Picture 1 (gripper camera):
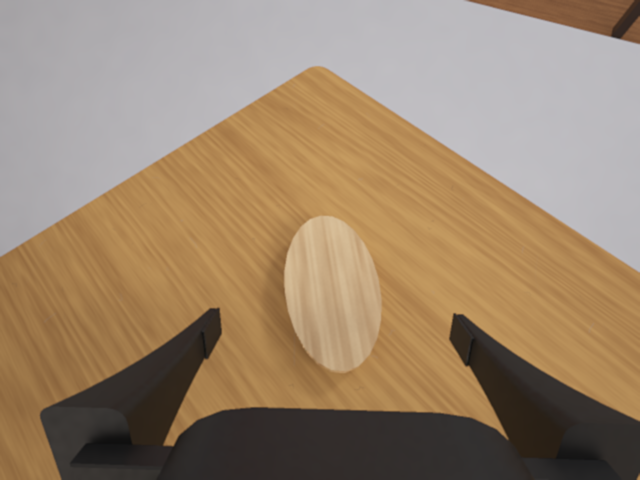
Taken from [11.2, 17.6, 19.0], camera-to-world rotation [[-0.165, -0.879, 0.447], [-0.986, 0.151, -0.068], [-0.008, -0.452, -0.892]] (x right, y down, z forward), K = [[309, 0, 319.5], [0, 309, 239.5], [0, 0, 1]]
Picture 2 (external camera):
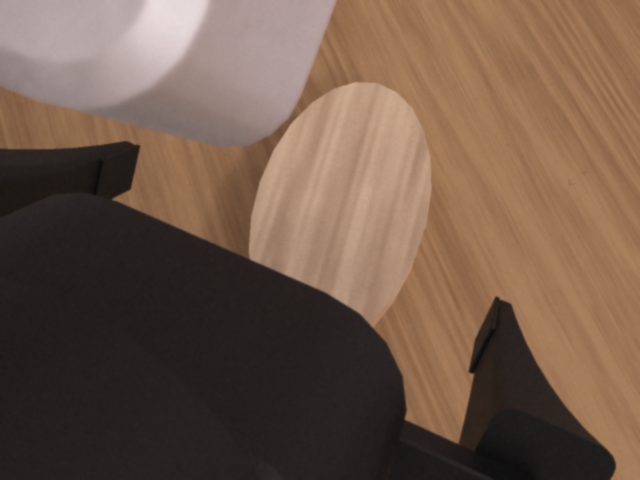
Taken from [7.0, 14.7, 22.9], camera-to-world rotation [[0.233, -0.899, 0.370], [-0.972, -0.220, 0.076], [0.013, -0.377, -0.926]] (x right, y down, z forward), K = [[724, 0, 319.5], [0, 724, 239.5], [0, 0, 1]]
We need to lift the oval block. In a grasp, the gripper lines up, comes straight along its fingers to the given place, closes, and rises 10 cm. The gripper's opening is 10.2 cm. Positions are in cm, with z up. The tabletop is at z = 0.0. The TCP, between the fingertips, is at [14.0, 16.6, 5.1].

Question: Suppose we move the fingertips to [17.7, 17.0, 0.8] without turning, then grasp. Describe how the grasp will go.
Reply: It's held firmly, and lifts cleanly.
